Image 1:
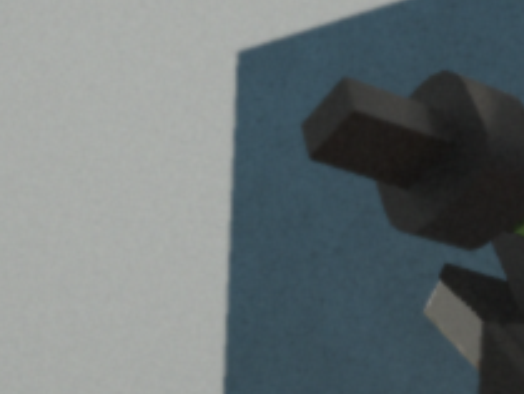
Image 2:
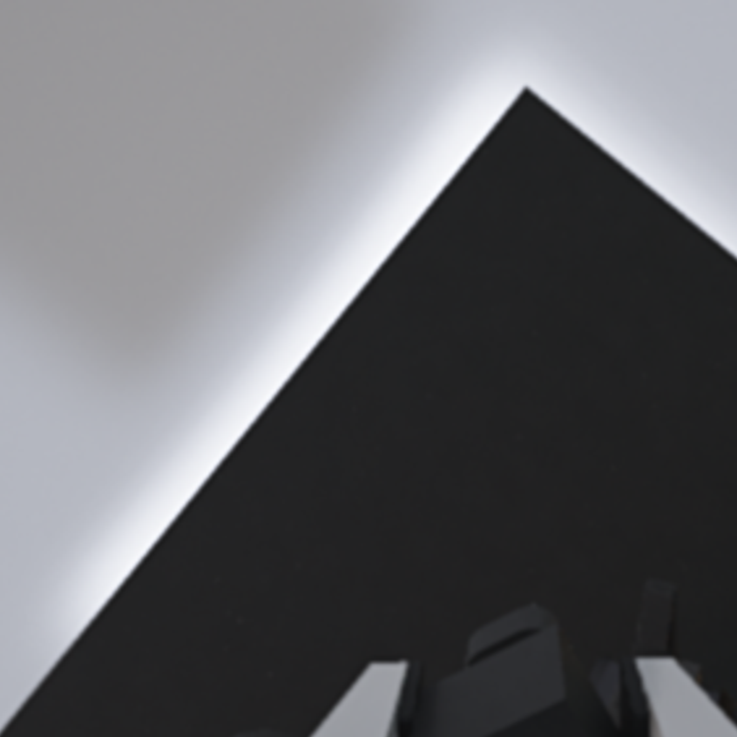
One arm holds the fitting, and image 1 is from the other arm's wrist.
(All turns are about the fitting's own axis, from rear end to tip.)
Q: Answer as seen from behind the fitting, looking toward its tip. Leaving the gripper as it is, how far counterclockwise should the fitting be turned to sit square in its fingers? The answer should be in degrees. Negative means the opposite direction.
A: -27
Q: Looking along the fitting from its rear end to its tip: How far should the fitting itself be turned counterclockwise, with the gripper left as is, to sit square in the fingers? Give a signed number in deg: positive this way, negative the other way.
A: -27
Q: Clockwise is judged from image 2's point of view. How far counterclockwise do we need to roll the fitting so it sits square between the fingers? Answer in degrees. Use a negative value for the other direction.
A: -27
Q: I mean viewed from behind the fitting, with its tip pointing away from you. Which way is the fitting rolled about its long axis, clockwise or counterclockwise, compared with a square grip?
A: counterclockwise
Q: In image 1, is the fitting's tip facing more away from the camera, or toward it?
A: toward
